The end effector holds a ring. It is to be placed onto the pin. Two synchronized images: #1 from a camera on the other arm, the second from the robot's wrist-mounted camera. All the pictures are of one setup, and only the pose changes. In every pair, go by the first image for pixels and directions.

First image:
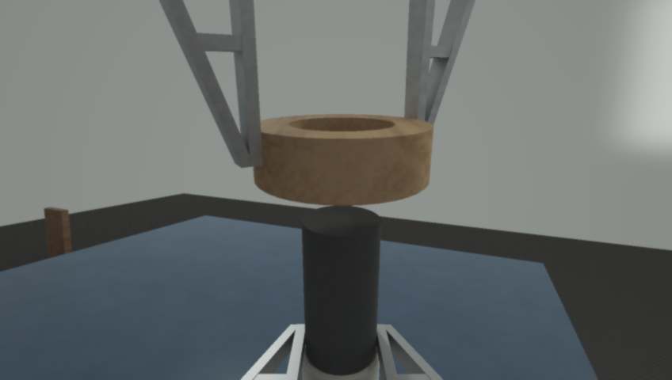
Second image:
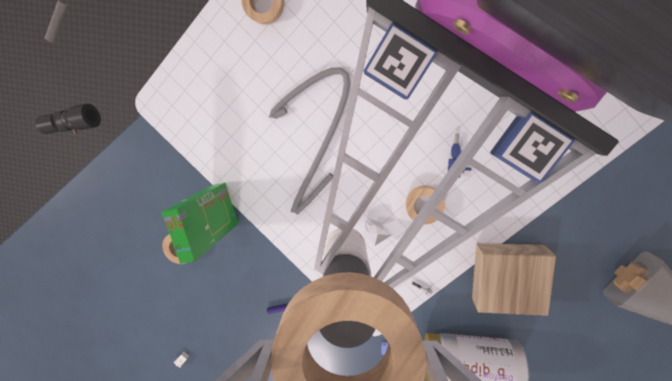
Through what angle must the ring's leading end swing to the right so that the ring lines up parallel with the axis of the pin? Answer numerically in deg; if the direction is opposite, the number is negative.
0.0
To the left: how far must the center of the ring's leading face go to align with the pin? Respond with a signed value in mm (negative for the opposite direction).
0.0
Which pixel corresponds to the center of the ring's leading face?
[341, 176]

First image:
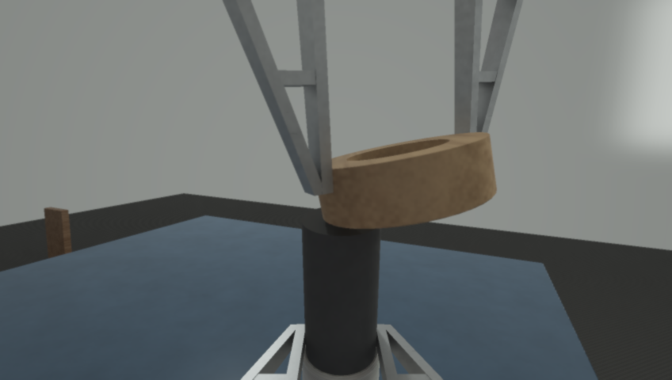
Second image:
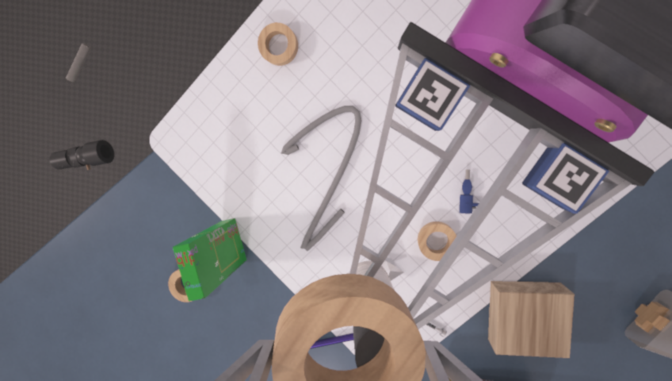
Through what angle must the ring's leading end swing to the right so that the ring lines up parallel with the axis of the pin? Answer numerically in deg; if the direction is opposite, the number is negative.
-12.3
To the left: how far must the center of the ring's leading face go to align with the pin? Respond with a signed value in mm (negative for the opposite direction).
14.0
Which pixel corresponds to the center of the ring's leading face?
[405, 200]

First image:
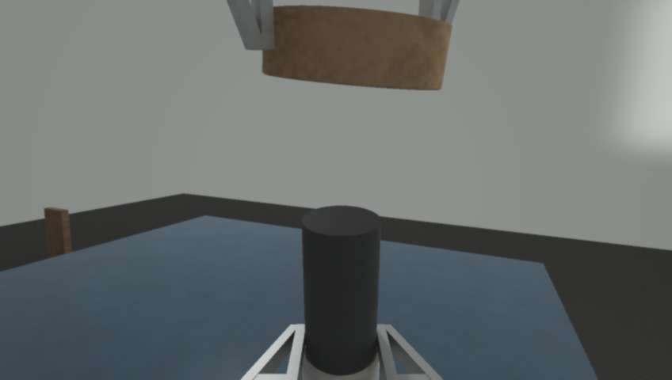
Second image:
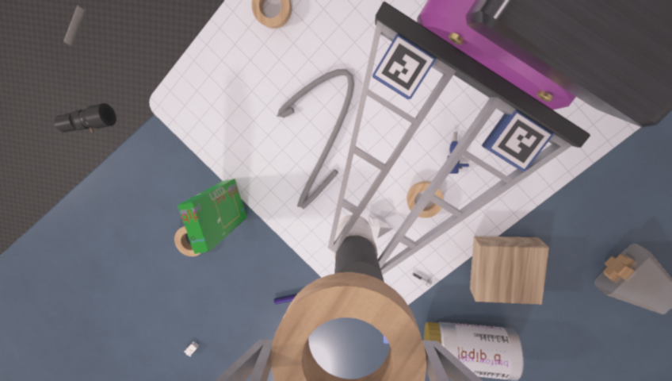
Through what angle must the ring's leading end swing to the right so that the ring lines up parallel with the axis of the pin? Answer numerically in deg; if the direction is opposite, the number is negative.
4.8
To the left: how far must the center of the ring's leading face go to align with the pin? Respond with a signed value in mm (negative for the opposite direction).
2.0
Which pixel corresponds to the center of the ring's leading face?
[351, 80]
